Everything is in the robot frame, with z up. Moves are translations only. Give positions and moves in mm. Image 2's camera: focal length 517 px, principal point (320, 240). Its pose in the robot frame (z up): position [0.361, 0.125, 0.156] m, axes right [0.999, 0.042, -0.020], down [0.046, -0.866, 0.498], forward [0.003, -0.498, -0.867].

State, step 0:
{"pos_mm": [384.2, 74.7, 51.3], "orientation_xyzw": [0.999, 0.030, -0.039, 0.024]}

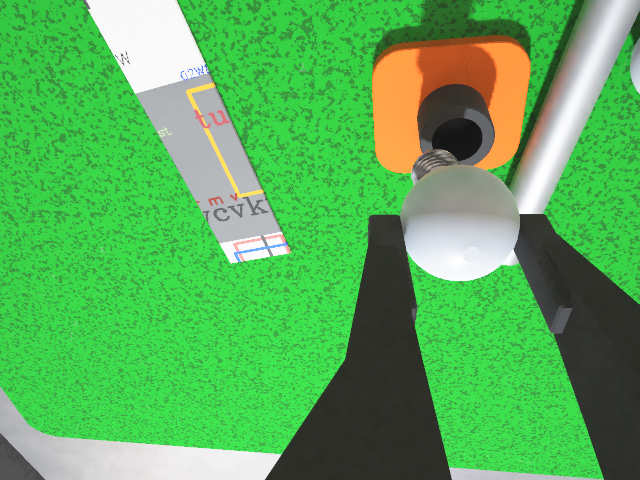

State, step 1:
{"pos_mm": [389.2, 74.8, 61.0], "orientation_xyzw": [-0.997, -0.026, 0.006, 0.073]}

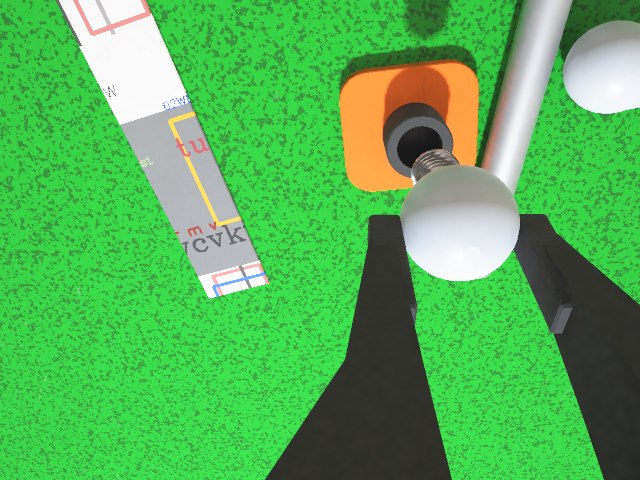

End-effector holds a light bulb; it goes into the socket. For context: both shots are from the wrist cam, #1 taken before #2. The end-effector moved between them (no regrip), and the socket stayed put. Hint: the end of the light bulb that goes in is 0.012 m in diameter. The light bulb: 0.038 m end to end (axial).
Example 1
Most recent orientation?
[-0.997, -0.026, 0.006, 0.073]

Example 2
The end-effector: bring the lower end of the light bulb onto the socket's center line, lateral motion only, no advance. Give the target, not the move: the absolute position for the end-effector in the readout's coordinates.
[388.3, 73.9, 61.0]
